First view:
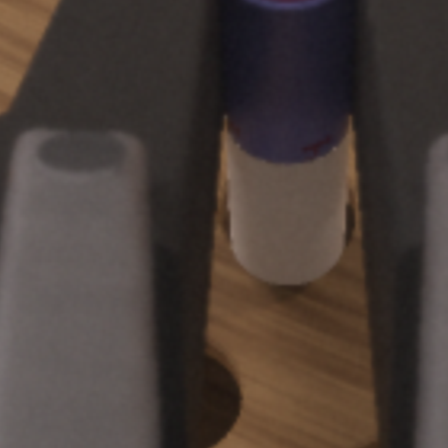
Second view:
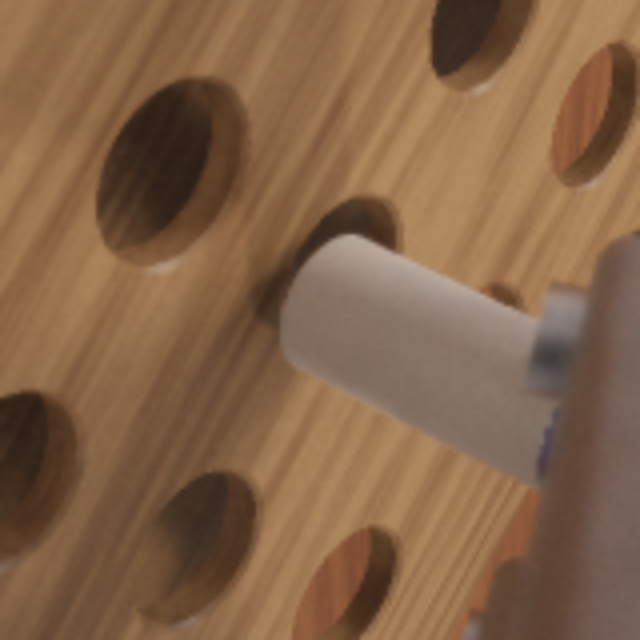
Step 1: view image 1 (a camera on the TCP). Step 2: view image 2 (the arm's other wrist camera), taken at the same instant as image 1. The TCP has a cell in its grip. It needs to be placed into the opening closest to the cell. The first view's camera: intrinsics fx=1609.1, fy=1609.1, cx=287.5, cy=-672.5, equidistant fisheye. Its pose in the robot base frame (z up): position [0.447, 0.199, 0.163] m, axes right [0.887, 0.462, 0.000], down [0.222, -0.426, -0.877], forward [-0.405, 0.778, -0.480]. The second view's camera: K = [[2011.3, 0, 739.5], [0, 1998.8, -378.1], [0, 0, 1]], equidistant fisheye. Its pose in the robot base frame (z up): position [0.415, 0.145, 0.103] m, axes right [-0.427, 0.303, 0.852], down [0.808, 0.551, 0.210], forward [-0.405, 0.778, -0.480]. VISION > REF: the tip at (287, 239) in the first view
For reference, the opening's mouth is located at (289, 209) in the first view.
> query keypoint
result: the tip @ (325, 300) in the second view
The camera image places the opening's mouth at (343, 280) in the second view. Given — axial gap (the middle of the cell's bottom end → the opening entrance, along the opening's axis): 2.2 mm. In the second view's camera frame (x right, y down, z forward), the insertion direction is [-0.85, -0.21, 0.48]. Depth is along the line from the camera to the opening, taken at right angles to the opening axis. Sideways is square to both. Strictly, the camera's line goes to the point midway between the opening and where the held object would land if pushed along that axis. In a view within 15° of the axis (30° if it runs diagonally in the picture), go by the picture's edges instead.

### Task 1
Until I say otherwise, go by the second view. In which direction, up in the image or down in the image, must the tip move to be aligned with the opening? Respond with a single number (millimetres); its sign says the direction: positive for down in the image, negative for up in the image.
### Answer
-1.9
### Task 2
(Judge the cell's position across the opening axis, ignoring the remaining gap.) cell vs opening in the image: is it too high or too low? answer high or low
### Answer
low
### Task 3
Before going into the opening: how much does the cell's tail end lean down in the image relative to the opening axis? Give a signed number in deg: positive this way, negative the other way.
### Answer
0
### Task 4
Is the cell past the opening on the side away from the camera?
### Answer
No
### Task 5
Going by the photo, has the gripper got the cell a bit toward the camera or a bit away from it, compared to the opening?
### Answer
A bit toward the camera, 4.3 mm.
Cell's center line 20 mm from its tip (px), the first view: (287, 127)
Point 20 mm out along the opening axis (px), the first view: (289, 98)
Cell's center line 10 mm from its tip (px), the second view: (437, 356)
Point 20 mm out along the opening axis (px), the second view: (567, 389)
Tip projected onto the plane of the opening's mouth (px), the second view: (302, 288)
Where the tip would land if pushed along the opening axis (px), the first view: (287, 250)
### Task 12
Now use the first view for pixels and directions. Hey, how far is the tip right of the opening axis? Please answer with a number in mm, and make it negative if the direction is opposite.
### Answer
-0.1
